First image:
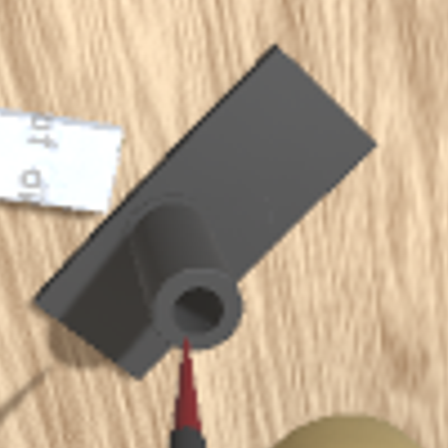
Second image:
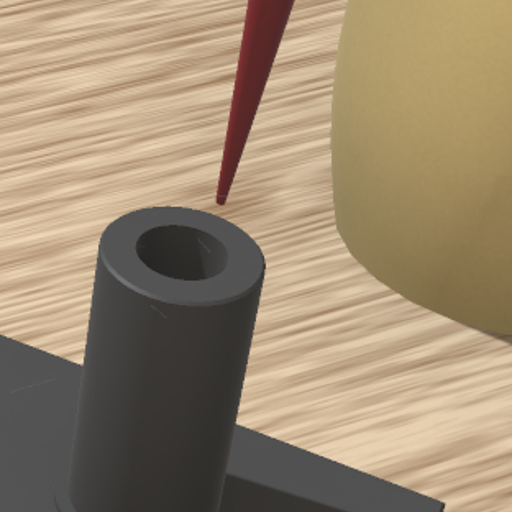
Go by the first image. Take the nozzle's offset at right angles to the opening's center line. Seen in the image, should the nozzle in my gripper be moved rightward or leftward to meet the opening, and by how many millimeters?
Rightward, 5 mm
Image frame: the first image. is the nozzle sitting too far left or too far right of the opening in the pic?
too far left
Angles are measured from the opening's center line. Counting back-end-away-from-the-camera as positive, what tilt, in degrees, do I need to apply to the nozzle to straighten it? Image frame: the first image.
4 degrees
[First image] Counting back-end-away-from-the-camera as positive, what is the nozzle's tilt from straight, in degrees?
-4 degrees
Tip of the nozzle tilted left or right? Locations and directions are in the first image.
Right
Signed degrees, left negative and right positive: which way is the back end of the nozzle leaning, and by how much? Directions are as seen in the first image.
-8°
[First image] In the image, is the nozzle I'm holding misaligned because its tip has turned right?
Yes
